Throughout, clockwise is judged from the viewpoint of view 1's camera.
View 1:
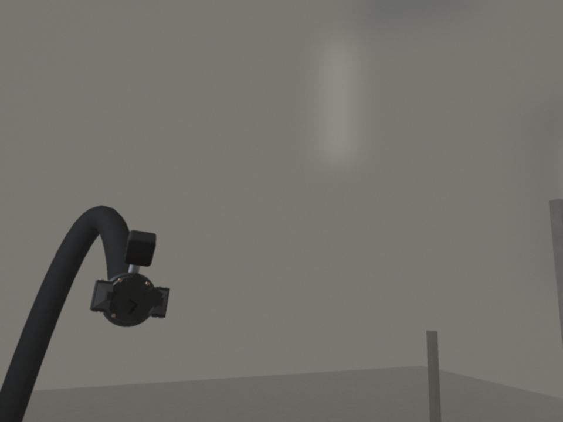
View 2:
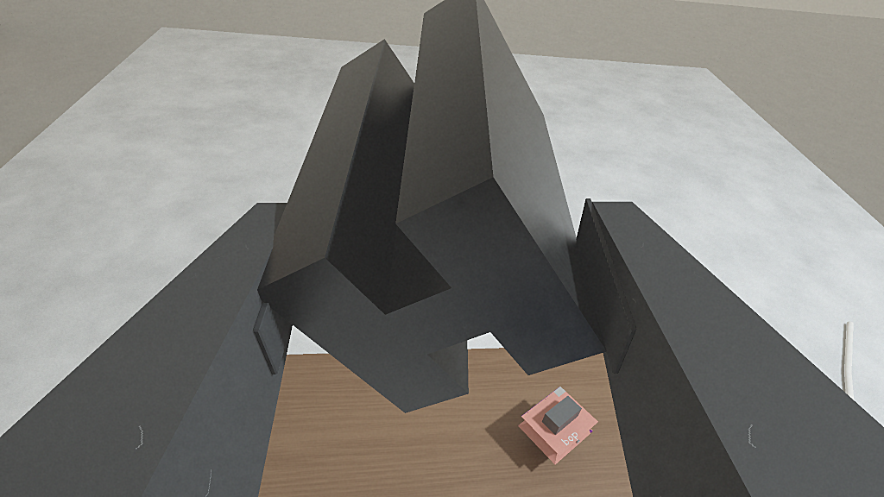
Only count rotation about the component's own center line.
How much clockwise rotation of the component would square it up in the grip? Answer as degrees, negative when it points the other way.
-31
